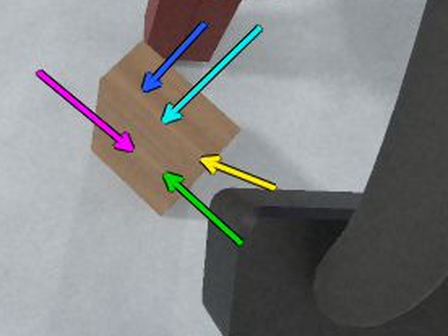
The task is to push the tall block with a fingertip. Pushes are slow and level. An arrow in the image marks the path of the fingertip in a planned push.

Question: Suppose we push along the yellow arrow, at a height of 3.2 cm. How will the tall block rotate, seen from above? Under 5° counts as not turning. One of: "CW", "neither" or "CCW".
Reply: neither

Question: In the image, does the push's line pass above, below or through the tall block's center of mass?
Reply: Through it

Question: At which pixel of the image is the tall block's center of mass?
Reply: (152, 141)

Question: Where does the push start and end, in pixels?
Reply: From (273, 187) to (203, 159)
